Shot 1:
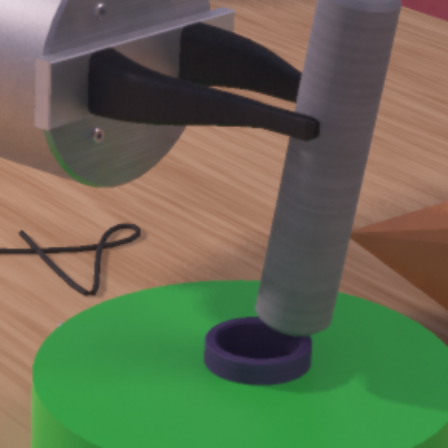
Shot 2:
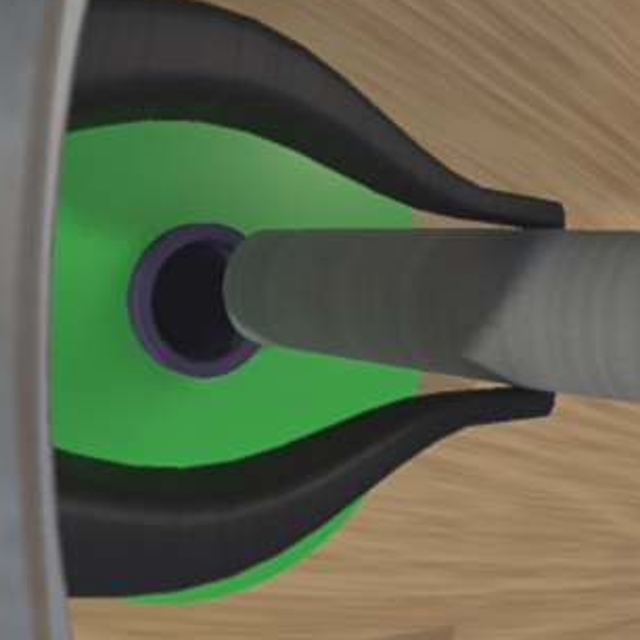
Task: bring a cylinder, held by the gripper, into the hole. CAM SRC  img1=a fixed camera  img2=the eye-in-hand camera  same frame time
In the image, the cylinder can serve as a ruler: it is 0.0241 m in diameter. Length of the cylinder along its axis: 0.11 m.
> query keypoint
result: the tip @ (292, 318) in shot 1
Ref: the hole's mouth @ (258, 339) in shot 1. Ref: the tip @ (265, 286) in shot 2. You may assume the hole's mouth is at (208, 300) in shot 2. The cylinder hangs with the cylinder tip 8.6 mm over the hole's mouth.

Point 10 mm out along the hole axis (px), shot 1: (260, 309)
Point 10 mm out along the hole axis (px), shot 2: (226, 303)
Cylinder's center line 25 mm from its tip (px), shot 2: (341, 292)
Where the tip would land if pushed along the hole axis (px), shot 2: (248, 284)
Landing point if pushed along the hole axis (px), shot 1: (290, 343)
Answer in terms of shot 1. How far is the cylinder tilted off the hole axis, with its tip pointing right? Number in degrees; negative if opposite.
-7
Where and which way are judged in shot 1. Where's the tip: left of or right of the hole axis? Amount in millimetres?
10.0 mm right
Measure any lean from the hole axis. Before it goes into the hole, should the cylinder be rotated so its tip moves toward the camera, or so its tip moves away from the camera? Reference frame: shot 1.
It should be rotated so its tip moves toward the camera.
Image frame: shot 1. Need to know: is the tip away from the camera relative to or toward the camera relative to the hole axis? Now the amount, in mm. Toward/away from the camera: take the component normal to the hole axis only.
2.3 mm toward
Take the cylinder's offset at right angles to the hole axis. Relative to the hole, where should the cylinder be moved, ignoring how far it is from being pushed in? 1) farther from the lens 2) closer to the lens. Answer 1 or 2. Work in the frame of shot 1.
1
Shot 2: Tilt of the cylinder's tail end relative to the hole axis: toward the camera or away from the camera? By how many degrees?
9 deg away
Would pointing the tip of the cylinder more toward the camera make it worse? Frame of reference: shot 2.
Yes
